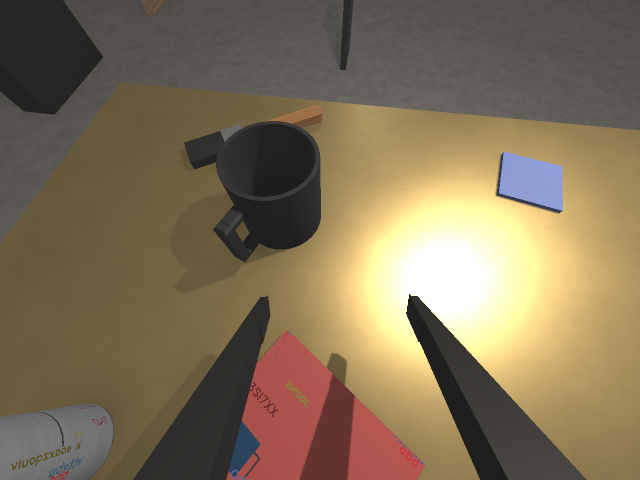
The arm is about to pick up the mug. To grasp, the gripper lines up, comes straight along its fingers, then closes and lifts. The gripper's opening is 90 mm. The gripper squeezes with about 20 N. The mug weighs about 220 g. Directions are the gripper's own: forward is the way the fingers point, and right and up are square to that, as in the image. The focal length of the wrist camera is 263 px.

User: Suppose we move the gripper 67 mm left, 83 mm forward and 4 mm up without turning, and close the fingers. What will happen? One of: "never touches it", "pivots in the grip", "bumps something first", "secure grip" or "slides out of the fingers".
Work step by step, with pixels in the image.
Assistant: Open fingertips: [212, 246] and [308, 245]
Their height above the table: 21 mm
Way in: clear.
The fingers overlap it by 27 mm from their tips.
Width at the pads: 18 mm
Once gripped, the pads press on it head-on.
Weight: about 220 g
Center of mass: [274, 199]
The pads can hold that.
Answer: secure grip
